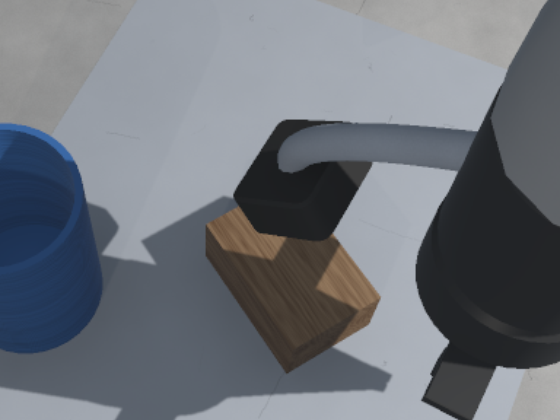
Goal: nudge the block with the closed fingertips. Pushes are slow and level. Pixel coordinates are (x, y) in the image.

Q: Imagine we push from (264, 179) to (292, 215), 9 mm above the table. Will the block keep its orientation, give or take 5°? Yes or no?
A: No
